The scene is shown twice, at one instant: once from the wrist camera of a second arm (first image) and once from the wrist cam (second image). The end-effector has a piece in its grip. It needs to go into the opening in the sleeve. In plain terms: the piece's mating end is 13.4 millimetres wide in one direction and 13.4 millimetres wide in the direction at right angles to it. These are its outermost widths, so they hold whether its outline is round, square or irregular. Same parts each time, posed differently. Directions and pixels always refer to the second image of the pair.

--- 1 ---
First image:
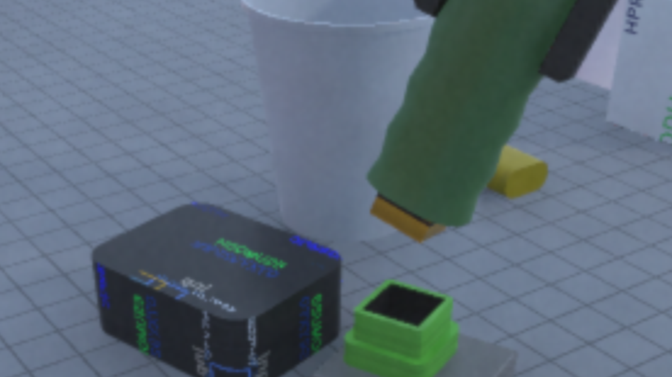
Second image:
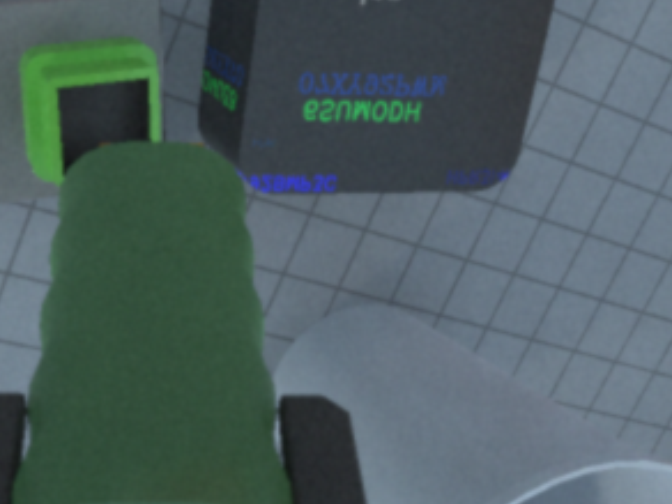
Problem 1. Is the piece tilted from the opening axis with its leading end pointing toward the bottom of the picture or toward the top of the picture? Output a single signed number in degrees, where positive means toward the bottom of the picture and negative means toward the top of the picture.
-13
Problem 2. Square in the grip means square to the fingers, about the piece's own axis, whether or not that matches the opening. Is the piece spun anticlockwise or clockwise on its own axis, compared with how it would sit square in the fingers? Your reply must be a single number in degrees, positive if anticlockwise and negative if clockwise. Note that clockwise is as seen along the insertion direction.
1
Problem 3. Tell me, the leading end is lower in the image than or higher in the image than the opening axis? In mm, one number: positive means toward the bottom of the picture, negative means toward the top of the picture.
2.2
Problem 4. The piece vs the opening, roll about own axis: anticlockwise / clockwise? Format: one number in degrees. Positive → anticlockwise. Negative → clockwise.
1

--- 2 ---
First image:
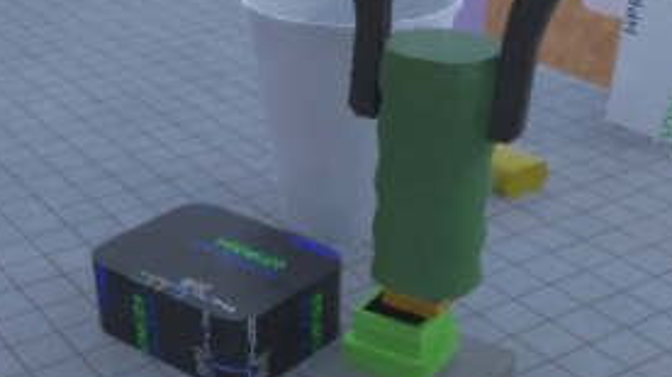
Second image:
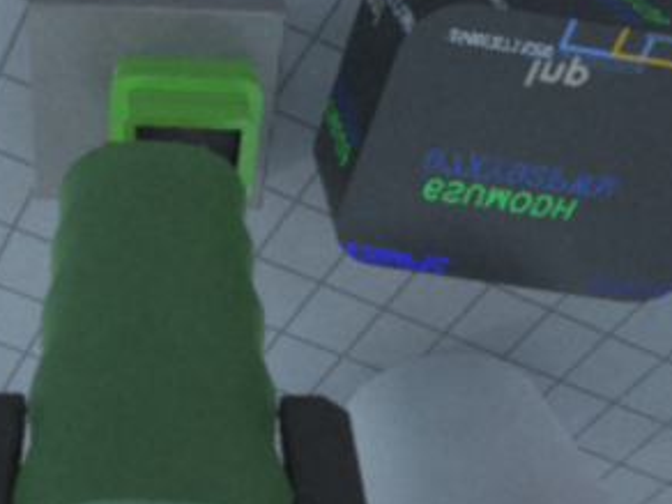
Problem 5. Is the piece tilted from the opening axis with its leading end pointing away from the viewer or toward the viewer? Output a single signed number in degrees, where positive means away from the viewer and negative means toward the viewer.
0
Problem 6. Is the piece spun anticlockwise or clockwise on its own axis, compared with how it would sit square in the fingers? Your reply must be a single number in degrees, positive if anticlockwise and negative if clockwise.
-4
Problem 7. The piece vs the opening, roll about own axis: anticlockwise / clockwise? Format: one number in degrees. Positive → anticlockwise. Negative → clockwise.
-2

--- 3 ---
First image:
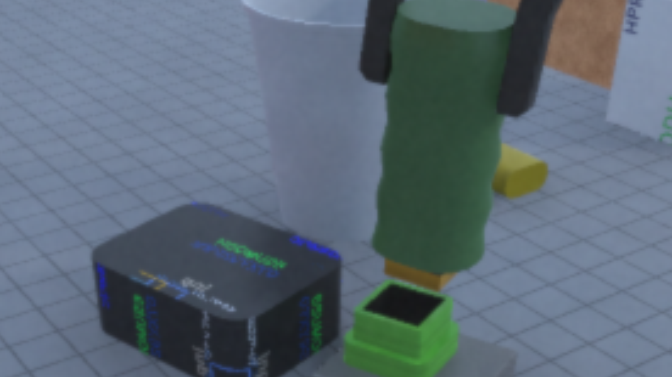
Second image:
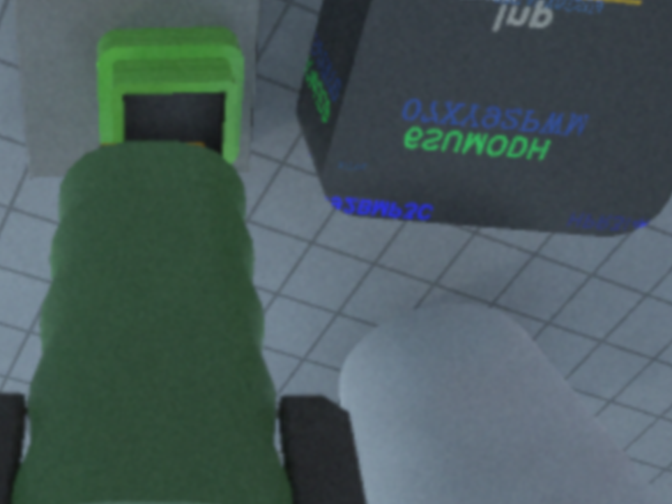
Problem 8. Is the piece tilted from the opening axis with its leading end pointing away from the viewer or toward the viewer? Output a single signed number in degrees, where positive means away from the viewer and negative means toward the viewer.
0
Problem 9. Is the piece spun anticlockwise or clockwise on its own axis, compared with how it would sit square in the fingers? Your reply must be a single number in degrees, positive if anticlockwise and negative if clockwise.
0
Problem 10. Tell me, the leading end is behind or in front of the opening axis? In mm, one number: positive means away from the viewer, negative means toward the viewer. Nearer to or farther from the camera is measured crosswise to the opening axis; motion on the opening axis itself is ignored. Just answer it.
1.6
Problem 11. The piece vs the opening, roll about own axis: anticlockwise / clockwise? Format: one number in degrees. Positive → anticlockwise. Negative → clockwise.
0
